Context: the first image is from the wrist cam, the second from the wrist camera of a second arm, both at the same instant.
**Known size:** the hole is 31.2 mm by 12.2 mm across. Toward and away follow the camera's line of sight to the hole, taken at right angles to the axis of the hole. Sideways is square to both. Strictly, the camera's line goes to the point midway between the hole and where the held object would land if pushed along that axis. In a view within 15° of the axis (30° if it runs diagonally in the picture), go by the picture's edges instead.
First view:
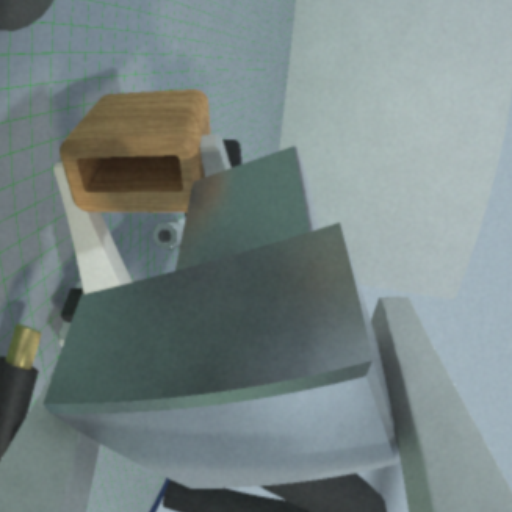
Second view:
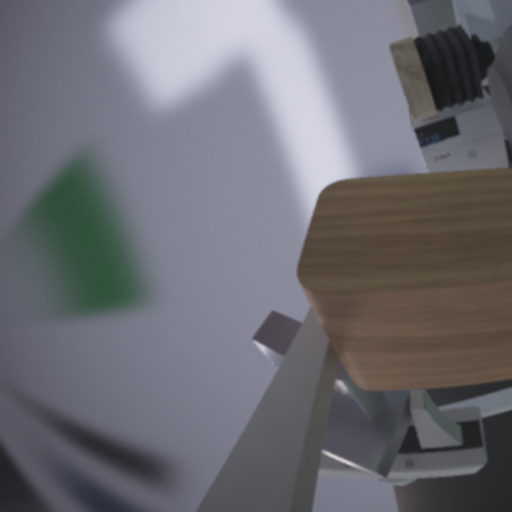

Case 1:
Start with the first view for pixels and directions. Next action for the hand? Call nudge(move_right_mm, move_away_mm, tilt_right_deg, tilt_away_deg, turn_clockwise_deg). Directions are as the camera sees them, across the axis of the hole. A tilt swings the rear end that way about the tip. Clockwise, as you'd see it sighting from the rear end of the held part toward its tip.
nudge(-33.7, 9.6, 0, -1, 22)
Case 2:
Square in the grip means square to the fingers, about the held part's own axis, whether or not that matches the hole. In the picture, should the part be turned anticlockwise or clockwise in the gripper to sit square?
clockwise
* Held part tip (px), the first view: [250, 180]
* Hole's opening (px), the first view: [128, 174]
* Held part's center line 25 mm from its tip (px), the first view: [250, 242]
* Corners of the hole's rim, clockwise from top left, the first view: [75, 158], [179, 155], [183, 191], [84, 192]
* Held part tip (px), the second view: [303, 343]
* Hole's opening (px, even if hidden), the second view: [437, 333]
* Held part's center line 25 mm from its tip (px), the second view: [329, 380]
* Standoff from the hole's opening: 0.32 cm
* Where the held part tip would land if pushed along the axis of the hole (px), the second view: [300, 338]
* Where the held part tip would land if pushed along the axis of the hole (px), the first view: [250, 174]
